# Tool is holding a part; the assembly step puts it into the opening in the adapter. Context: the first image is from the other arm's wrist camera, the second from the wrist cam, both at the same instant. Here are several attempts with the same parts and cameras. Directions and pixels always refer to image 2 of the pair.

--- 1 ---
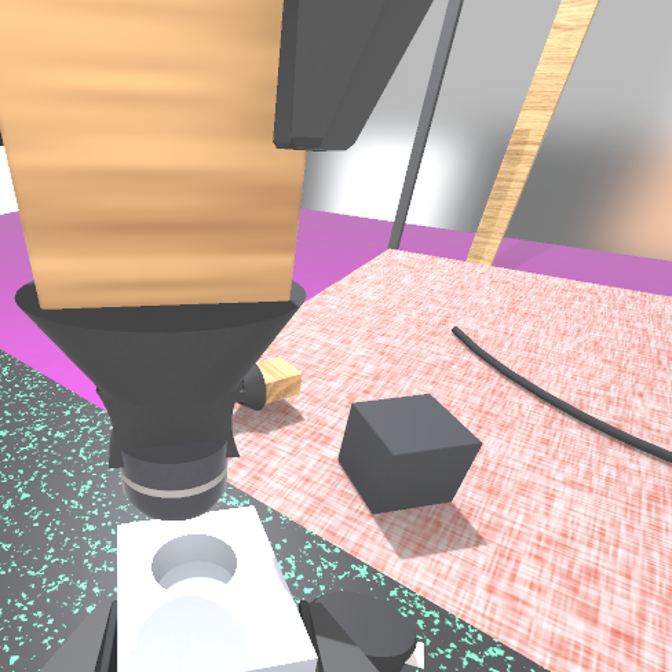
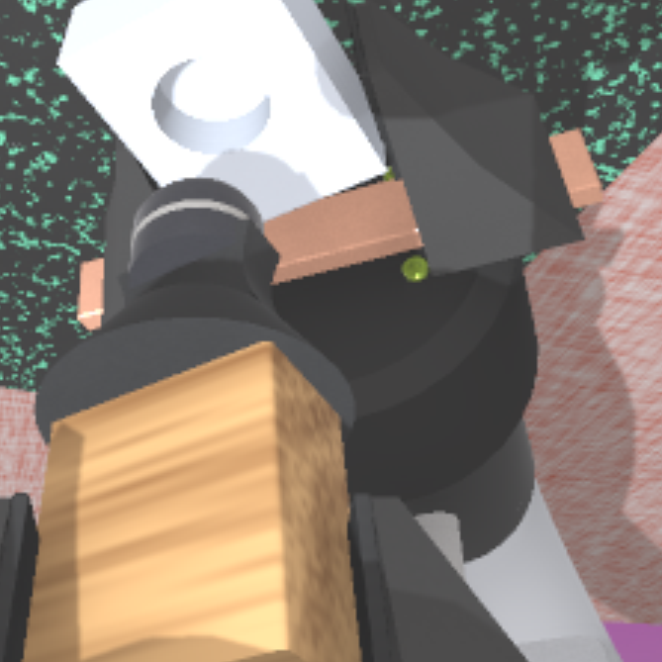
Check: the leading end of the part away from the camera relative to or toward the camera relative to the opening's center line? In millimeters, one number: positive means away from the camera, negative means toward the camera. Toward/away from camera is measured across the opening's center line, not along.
+3.8

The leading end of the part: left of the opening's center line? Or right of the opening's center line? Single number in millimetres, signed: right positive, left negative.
-0.3

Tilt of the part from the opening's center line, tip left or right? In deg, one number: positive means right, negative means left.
-2.9
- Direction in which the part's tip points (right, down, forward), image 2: [-0.02, -0.70, 0.71]
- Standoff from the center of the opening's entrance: 21.0 mm

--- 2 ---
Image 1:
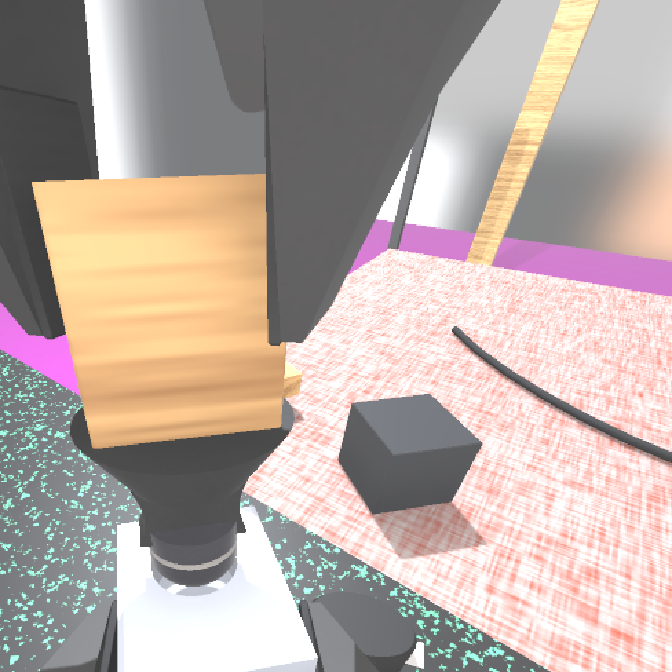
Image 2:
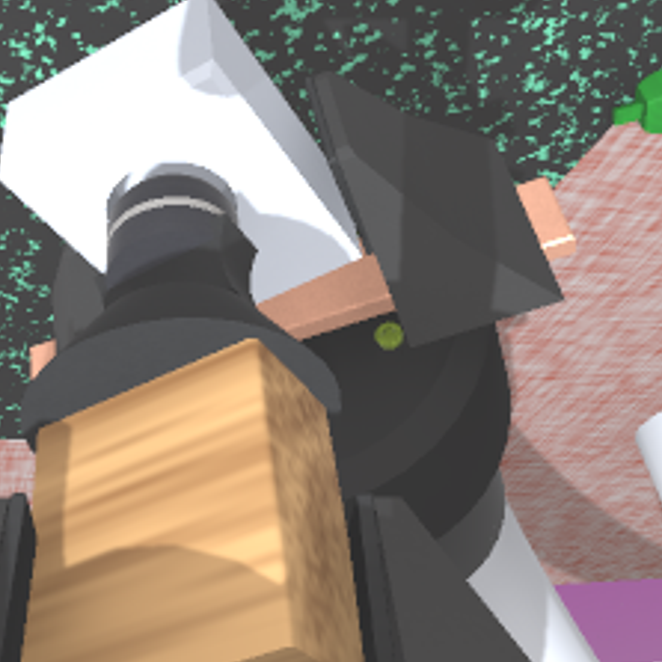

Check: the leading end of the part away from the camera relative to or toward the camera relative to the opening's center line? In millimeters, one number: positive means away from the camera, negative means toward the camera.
-0.1

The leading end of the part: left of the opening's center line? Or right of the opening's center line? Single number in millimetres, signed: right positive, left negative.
+0.1

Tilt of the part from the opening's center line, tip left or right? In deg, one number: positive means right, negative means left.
0.0
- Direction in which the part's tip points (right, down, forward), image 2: [-0.08, -0.71, 0.70]
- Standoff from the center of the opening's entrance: 1.2 mm

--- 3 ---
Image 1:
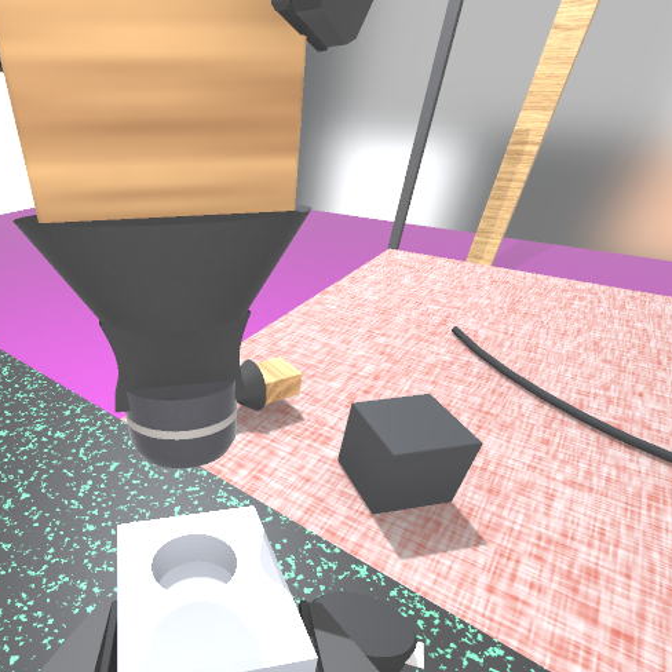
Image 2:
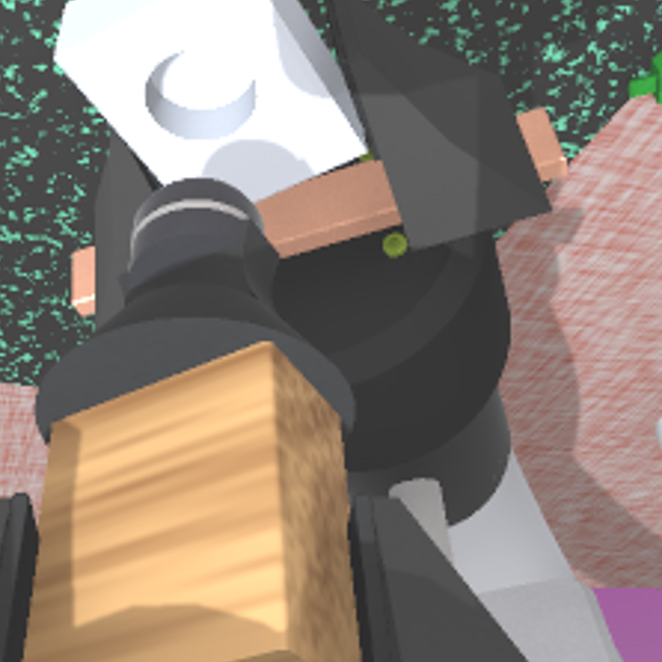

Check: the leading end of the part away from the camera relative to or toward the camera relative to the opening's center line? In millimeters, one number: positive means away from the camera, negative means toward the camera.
0.0

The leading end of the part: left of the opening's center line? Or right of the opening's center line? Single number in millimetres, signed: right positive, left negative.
0.0

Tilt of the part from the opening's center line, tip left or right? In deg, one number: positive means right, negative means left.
0.0
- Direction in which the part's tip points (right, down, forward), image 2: [-0.02, -0.70, 0.71]
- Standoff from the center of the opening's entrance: 28.7 mm

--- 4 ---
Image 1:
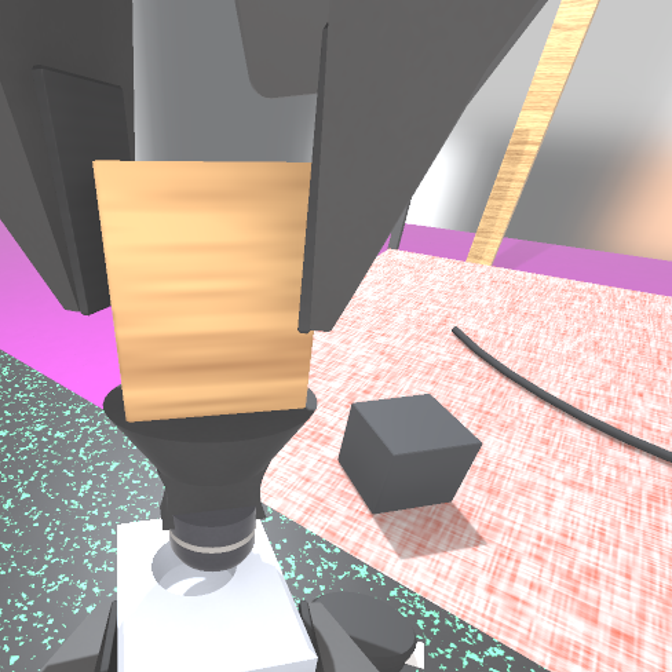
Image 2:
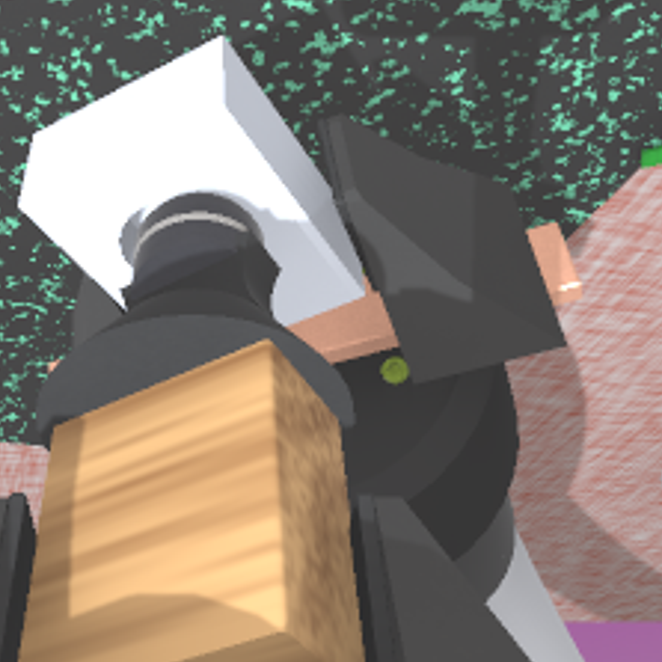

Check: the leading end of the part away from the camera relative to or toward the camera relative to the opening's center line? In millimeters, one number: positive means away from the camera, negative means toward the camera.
-3.9

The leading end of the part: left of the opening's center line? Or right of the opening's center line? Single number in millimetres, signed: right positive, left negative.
+2.6

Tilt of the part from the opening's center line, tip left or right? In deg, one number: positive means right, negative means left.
+0.4
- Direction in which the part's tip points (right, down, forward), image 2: [-0.01, -0.66, 0.75]
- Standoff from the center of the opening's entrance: 2.1 mm
